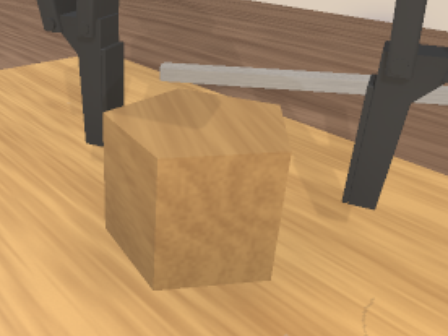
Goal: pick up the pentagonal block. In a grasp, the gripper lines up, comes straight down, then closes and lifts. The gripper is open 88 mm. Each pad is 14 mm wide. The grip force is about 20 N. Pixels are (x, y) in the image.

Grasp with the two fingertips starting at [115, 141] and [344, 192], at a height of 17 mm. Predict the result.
It's held firmly, and lifts cleanly.
